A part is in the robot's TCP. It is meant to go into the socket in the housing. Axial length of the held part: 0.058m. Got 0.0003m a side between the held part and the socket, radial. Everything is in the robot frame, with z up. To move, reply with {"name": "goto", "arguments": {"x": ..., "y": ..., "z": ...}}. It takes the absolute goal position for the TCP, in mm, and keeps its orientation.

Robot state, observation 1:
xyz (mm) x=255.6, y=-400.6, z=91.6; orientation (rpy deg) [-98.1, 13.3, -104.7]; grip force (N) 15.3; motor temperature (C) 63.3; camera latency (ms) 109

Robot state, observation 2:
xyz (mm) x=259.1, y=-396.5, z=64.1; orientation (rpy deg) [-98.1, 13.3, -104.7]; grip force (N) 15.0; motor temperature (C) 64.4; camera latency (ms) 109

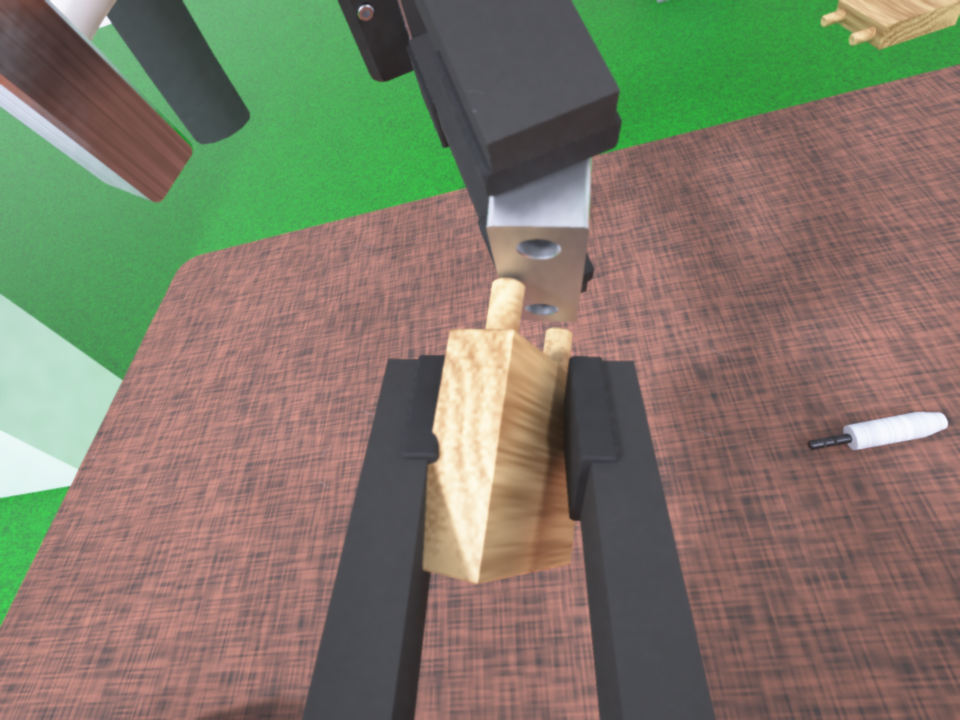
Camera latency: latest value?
109 ms
